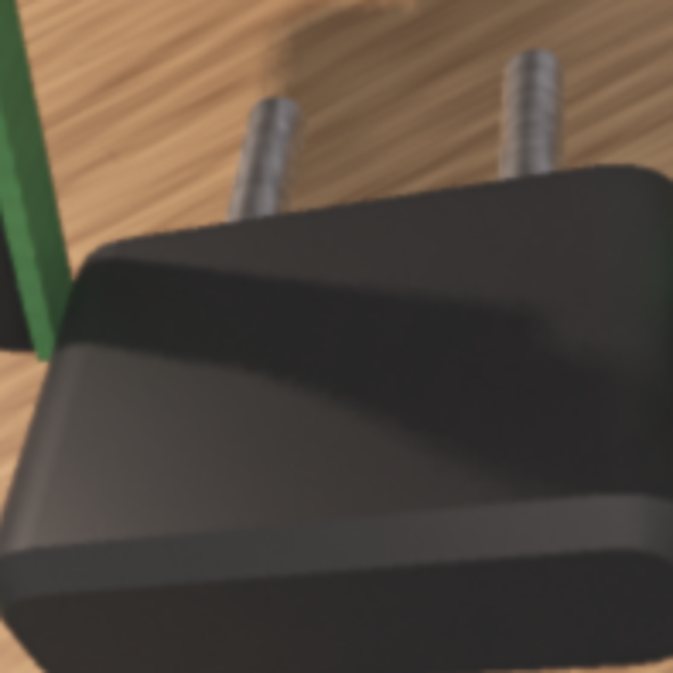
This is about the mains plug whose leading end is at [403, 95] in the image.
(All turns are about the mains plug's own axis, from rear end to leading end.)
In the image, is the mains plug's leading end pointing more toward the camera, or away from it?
away

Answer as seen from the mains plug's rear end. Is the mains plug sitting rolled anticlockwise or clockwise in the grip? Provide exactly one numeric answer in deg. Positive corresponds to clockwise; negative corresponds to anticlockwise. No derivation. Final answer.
-16

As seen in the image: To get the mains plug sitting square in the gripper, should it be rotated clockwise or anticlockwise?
clockwise

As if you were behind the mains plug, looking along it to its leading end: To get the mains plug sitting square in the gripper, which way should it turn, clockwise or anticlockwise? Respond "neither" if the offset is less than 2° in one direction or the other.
clockwise

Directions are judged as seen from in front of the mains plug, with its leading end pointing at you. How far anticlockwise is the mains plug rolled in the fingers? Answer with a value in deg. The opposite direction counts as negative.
-16
